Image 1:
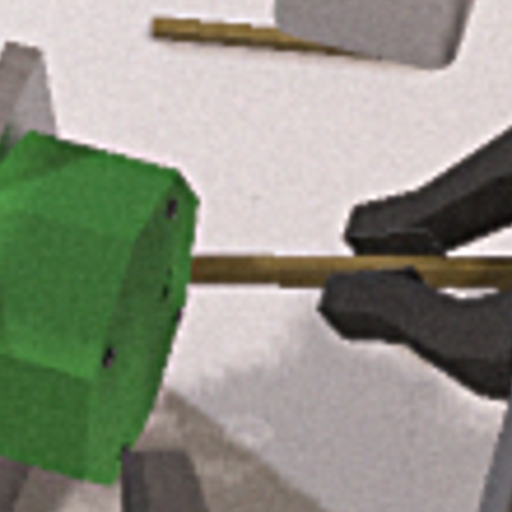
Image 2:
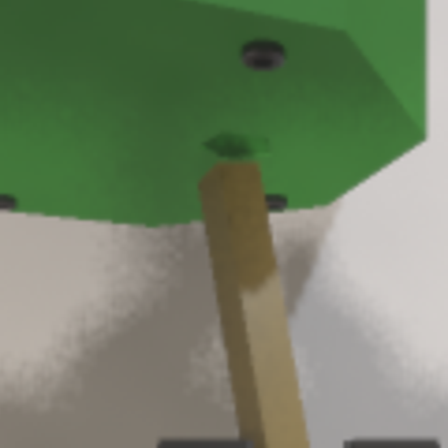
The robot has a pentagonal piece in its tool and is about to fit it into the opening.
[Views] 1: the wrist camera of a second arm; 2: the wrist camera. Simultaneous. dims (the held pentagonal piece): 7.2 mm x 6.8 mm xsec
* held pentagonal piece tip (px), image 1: (194,271)
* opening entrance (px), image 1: (168,284)
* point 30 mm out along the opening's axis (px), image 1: (296,320)
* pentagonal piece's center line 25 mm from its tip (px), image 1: (307,272)
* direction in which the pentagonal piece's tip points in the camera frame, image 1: [-0.96, -0.03, 0.27]
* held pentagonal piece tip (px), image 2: (231,177)
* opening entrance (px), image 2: (237,146)
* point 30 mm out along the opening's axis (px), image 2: (237,400)
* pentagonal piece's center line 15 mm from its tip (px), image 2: (253,304)
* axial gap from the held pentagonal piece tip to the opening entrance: 6.6 mm
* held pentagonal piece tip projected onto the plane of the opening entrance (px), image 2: (232,117)
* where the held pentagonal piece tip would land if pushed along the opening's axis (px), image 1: (166,263)
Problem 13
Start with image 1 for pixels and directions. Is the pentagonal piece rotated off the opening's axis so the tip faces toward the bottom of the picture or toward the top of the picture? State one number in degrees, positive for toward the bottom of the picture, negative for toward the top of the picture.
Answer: +14
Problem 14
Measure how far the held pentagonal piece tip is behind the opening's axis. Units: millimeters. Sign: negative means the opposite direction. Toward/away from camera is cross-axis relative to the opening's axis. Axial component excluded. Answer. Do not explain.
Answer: -7.7
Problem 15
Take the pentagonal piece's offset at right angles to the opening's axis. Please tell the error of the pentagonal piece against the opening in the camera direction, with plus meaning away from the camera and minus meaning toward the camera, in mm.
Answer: -7.7 mm
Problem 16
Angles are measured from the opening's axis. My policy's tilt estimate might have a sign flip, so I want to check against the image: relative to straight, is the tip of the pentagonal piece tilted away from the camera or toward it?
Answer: The tip is tilted away from the camera.
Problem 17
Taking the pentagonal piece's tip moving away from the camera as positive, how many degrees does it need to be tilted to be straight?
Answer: -6°
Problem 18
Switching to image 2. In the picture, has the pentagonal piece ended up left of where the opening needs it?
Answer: Yes
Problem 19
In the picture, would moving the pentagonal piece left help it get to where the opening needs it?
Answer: No
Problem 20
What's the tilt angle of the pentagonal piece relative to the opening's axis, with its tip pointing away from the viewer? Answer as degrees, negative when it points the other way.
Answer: +13
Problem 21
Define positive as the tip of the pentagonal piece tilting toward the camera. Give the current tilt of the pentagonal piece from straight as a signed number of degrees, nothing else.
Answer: -13
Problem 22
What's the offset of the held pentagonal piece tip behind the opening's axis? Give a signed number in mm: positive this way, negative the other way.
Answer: -8.8
